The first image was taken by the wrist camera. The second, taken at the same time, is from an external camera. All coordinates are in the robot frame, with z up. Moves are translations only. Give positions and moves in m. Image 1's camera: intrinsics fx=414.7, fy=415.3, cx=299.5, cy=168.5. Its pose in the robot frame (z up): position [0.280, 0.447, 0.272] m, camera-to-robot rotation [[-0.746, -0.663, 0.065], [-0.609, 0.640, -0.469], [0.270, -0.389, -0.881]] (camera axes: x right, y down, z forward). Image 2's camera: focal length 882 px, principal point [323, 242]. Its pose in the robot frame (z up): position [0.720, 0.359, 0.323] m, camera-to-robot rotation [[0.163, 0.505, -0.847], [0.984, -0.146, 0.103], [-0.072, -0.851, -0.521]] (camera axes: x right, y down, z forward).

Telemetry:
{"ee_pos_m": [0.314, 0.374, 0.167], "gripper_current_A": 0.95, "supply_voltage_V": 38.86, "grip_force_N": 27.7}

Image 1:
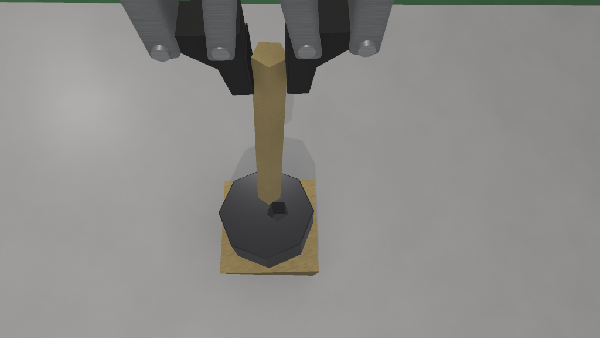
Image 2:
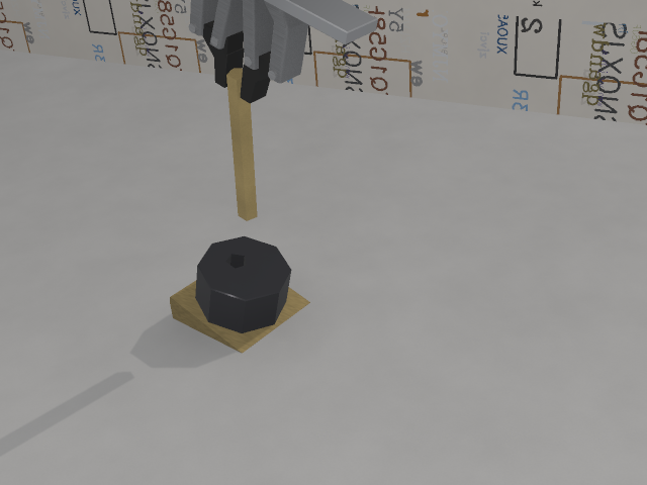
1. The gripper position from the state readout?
[0.314, 0.374, 0.167]

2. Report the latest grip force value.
27.7 N

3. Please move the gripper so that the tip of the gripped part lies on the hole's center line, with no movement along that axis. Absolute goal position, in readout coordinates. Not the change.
[0.314, 0.370, 0.168]
